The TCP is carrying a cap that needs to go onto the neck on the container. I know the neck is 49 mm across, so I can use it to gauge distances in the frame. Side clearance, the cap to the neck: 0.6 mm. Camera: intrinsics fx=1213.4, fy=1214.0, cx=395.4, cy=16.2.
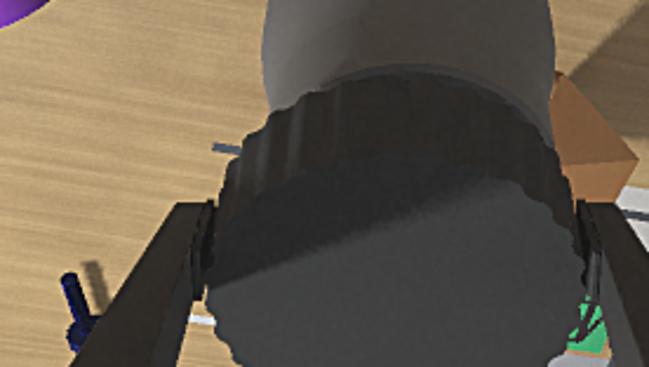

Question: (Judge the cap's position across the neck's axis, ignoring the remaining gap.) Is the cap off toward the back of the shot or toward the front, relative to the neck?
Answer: Toward the front

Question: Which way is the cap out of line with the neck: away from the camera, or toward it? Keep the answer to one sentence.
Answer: It is out of line toward the camera.

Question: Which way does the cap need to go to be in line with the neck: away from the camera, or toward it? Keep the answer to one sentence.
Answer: It needs to go away from the camera.

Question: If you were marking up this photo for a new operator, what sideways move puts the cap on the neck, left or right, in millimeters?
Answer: Right, 2.4 mm

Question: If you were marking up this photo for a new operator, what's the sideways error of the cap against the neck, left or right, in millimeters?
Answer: Left, 2.4 mm
